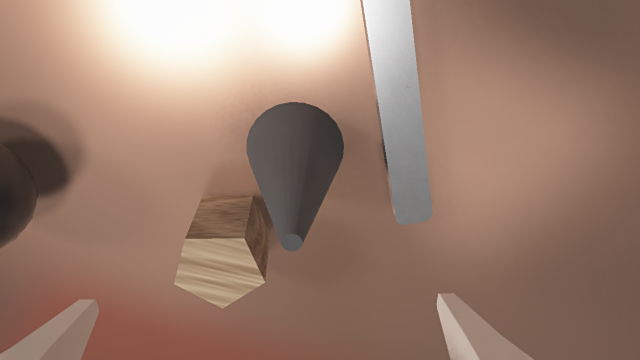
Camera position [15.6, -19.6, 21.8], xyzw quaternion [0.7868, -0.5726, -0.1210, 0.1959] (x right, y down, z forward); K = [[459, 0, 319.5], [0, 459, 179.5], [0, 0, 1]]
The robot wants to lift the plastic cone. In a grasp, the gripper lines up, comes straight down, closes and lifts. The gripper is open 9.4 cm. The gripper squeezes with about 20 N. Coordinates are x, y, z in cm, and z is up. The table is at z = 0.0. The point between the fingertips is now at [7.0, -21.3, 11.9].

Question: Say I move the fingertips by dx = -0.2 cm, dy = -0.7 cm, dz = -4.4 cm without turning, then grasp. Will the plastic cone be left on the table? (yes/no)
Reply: no

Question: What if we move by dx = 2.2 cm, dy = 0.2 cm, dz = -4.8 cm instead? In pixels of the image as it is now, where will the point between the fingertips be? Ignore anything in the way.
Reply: [289, 160]
